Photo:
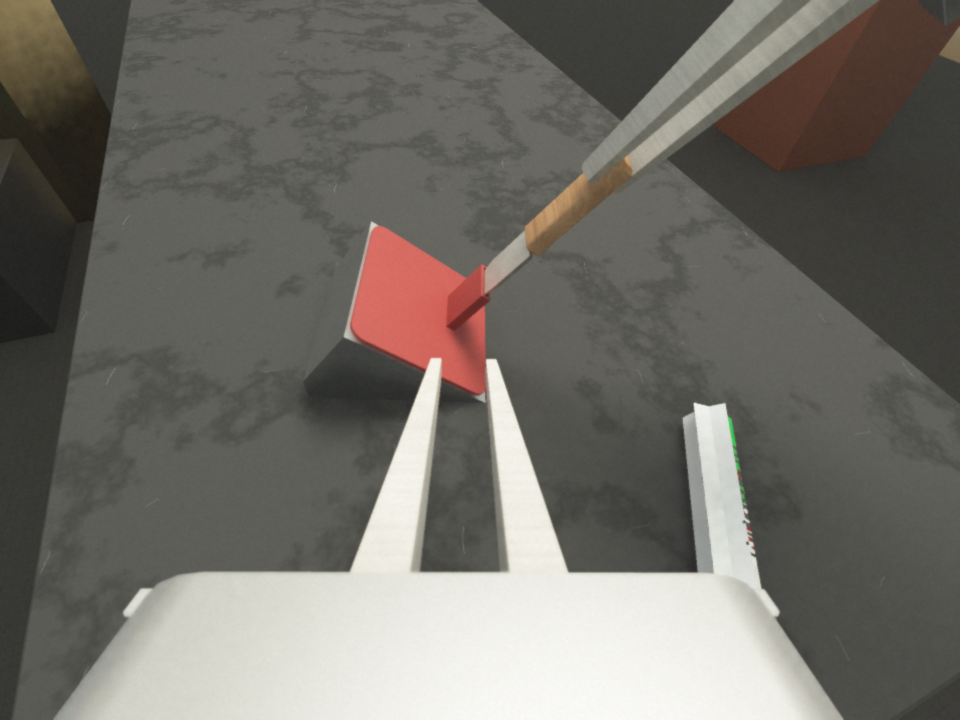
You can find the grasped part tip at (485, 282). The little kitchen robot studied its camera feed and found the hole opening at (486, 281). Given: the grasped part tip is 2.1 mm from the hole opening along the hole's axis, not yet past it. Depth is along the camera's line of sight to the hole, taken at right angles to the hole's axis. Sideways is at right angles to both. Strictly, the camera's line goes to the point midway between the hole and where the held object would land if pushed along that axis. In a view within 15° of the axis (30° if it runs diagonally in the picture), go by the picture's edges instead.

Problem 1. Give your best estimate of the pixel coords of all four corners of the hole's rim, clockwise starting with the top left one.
(483, 267), (487, 269), (488, 297), (484, 294)

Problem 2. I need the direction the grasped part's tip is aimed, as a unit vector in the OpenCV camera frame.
[-0.64, 0.48, 0.60]

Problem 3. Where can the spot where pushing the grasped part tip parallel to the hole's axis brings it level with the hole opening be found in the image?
(482, 284)

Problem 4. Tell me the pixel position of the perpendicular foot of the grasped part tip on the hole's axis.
(488, 279)

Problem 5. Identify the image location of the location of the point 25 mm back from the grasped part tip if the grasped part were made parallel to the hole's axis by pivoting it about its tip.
(515, 255)

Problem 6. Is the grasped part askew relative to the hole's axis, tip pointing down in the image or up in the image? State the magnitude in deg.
0°

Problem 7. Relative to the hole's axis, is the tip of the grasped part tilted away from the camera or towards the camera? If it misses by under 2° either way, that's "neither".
neither

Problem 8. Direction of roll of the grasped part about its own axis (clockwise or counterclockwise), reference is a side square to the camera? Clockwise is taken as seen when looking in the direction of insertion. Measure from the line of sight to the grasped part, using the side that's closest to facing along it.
counterclockwise

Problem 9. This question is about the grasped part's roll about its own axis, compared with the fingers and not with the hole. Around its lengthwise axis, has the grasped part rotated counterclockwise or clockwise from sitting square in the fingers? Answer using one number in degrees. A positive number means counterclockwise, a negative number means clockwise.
-20

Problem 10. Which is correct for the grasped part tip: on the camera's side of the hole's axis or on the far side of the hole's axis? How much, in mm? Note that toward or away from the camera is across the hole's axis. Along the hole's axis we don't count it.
5 mm to the camera's side

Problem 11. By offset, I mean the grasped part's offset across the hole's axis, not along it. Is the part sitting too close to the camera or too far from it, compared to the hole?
Too close

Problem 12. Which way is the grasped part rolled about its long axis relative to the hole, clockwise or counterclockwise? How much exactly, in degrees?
0°
